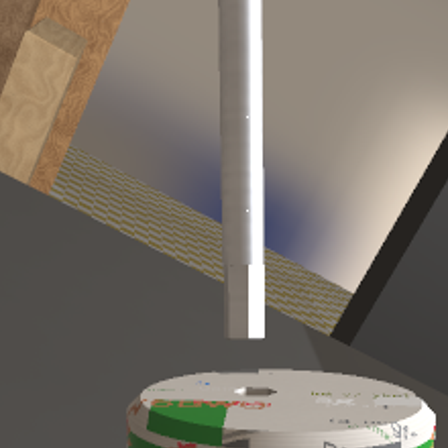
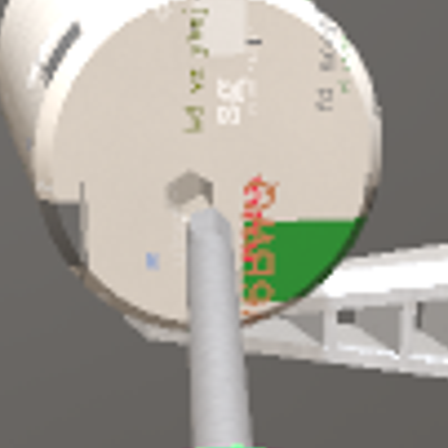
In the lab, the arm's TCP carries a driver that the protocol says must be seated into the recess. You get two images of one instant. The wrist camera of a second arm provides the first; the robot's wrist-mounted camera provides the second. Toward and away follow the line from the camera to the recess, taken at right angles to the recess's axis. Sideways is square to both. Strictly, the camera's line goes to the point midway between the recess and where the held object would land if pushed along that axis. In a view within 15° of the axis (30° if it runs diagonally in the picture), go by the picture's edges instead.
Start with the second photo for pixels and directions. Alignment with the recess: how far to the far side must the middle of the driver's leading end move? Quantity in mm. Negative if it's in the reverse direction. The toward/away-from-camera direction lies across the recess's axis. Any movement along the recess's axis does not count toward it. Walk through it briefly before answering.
The second photo: leading end at [208, 228], recess at [189, 196]
The first photo: leading end at [244, 340], recess at [255, 391]
Let g be the gap along the axis, d the offset away from the second photo's camera, and s the offset to the right in the second photo
s ≈ -0.1 mm
In the second photo it looks 4.3 mm out along the axis: 0.32 g + 0.95 d = 4.3
In the first photo it looks 7.1 mm out along the axis: 0.98 g - 0.1 d - 0.18 s = 7.1
Solving: g = 7.4 mm, d = 2.0 mm
Final answer: -2.0

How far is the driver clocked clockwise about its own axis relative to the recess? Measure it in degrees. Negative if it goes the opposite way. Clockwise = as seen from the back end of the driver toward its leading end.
13

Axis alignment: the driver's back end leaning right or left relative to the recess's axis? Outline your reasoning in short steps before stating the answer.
Leading end at [208, 228]
50 mm back along its center line: [218, 392]
If it were straight, that would be at [296, 377]
The difference has a component of 74.3 px left
At about 9.99 px/mm, that's 74.3 / 9.99 = 7.4 mm
Its back end leans asin(7.4 / 50) = 9° that way, so its leading end points right
Final answer: left

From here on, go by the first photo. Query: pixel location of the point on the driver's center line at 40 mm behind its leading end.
[240, 31]

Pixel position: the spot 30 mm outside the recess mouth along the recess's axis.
[258, 169]

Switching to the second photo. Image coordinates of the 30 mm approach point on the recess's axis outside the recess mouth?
[236, 274]

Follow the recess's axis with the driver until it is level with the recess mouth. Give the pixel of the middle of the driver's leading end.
[197, 210]

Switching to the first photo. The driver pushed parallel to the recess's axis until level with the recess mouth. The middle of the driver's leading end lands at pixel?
[243, 392]

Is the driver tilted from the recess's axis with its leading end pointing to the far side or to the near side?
near side

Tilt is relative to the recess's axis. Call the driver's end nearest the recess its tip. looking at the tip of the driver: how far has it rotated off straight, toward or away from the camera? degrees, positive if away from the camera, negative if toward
-9°
